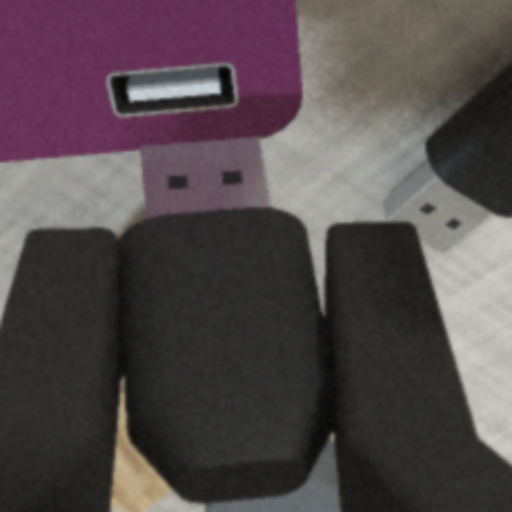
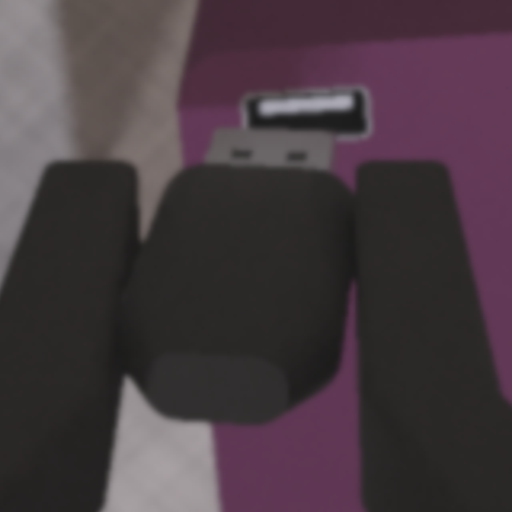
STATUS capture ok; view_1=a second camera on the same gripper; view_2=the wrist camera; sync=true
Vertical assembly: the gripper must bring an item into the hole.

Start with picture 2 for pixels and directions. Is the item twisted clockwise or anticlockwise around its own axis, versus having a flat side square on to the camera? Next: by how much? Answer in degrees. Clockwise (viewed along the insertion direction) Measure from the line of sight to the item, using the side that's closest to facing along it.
Anticlockwise, 13°

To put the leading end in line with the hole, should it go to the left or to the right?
Right

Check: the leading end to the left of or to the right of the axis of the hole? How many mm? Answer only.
Left, 3 mm

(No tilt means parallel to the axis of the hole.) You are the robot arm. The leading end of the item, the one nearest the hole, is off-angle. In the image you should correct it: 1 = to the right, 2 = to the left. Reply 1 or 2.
2

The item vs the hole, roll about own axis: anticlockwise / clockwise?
Clockwise

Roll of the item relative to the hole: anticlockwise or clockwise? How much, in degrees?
Clockwise, 5°
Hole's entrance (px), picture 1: (173, 90)
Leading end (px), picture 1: (201, 156)
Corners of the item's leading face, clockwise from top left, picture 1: (139, 144), (260, 135), (260, 168), (143, 178)
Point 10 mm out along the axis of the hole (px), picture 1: (172, 155)
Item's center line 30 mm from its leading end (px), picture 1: (230, 394)
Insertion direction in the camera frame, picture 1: [-0.04, -0.80, 0.60]
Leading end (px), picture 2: (276, 149)
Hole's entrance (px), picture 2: (306, 116)
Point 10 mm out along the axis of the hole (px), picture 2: (304, 162)
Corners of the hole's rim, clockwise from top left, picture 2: (244, 97), (364, 89), (368, 134), (248, 142)
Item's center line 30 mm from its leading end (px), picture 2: (232, 321)
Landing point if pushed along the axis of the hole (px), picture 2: (279, 107)
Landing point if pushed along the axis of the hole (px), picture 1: (200, 96)
